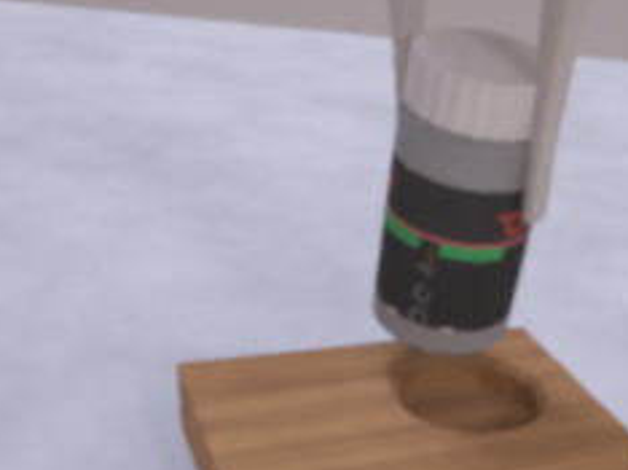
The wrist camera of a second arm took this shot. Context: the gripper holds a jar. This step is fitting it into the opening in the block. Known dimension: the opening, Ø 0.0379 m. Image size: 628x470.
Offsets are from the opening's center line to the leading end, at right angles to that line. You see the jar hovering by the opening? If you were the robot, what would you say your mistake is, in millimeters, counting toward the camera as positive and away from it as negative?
-13.9 mm
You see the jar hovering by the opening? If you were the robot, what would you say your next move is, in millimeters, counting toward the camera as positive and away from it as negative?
+13.9 mm
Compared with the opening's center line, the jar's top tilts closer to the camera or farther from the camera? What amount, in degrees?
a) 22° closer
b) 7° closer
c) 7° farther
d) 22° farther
b
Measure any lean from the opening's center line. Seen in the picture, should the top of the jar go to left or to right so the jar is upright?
left
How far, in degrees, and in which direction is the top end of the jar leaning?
4° to the right
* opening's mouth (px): (469, 390)
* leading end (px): (439, 319)
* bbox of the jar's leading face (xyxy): [378, 286, 498, 355]
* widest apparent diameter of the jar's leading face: 121 px
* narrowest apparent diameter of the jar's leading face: 66 px
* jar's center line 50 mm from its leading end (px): (472, 143)
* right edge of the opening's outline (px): (540, 398)
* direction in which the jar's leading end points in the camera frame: [-0.16, 0.75, 0.64]
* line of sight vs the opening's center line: 60°
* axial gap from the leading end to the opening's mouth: 12.9 mm
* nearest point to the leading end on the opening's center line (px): (475, 347)
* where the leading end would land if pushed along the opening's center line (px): (434, 361)
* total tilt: 8°
